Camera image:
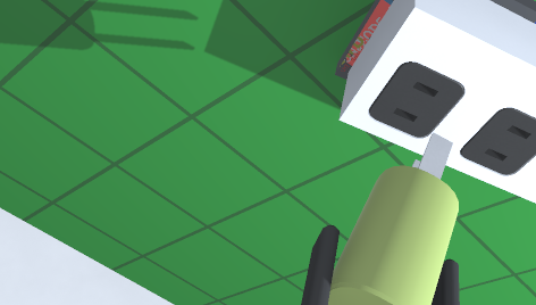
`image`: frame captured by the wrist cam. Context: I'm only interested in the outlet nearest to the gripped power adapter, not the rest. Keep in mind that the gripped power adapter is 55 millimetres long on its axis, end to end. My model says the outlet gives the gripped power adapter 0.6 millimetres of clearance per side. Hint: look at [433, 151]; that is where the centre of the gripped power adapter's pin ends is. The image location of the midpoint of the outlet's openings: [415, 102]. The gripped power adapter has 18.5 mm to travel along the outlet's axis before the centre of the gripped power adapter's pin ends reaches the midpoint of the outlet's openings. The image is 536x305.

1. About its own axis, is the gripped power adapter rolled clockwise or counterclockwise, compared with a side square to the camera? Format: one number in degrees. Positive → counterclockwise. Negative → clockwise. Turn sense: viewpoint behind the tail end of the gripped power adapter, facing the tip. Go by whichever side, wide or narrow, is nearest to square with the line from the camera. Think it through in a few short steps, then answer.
Across its tip, its midline runs from [423, 146] to [442, 157]
Square to the camera, that would run from [422, 147] to [443, 155]
So it's rolled about 9° clockwise
Final answer: -9
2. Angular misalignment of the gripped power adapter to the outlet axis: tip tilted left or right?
right
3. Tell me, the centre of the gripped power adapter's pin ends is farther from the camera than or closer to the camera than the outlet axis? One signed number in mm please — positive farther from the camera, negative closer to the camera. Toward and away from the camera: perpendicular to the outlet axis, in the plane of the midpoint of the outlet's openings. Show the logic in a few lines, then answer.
Tip at [433, 151], outlet at [415, 102]
Gap along the axis ≈ 18.5 mm
Pushed straight in, it lands at [433, 108]
Its miss has a component of 5.0 px farther from the camera
Scale that way ≈ 2.35 px/mm
Offset = 5.0 / 2.35 = 2.1 mm
Final answer: +2.1
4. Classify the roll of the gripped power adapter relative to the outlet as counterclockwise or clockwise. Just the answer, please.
counterclockwise
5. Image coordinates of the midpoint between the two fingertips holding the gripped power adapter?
[385, 254]
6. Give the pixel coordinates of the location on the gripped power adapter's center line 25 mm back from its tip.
[408, 216]
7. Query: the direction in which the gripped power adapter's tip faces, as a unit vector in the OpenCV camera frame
[0.34, -0.57, 0.75]
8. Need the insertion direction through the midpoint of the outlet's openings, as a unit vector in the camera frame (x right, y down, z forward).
[0.10, -0.66, 0.74]
